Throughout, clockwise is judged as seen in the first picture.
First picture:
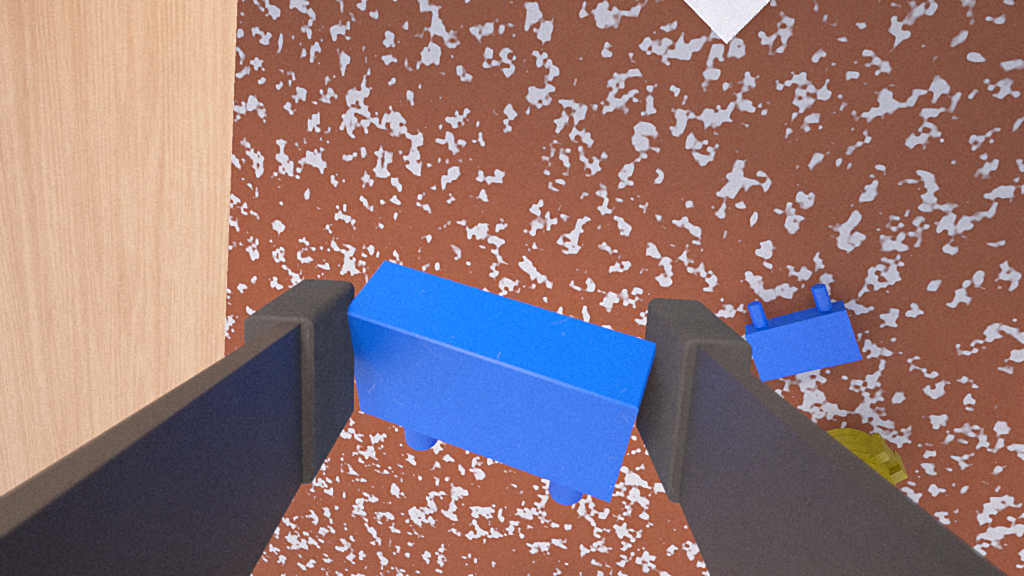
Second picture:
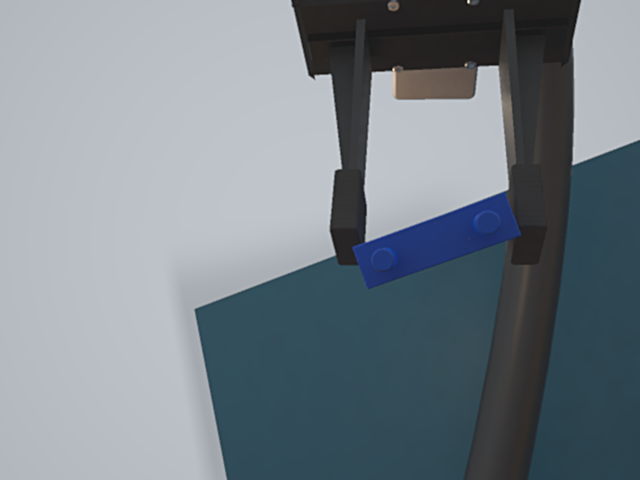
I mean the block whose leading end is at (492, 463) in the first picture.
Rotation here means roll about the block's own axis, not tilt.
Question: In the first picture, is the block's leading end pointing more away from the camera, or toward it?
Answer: away
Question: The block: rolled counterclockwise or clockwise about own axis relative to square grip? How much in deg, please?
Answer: clockwise, 19°
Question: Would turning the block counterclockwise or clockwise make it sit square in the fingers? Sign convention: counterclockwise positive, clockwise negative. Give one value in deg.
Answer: 19
